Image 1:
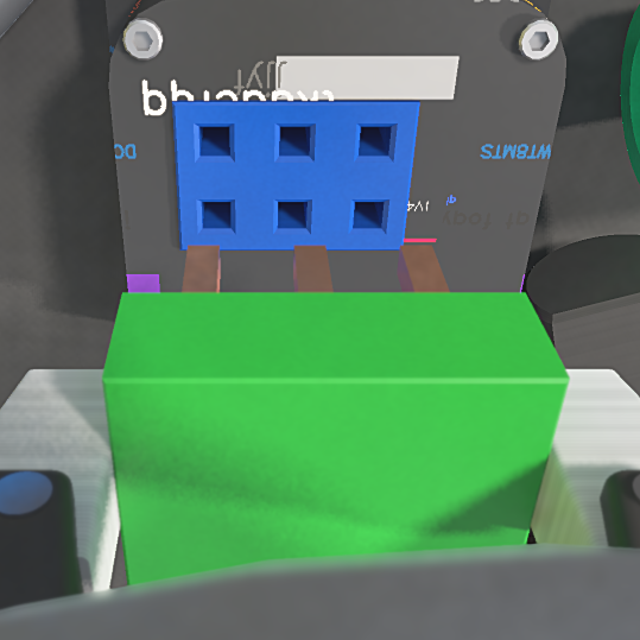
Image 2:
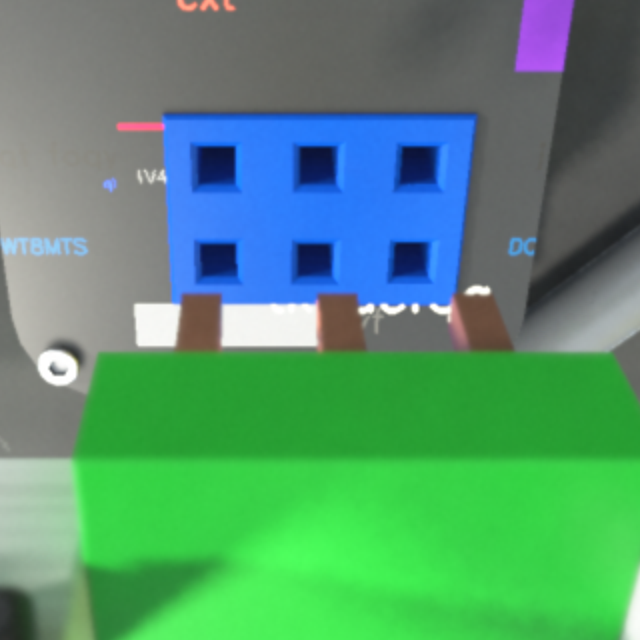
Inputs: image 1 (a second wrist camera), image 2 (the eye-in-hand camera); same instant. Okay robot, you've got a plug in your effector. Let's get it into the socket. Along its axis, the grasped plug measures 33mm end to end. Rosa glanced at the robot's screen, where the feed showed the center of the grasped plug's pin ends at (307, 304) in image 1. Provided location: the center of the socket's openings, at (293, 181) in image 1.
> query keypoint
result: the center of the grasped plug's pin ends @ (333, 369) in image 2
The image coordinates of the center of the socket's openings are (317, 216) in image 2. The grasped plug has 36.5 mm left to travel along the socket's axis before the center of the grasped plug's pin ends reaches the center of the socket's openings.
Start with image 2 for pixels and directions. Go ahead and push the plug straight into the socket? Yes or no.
Yes. It's lined up and straight, so guide it straight in.
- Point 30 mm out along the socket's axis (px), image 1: (303, 277)
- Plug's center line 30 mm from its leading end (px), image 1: (325, 476)
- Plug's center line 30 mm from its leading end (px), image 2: (357, 586)
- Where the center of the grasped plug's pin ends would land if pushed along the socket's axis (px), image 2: (316, 216)
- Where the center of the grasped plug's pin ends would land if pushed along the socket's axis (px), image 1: (294, 181)
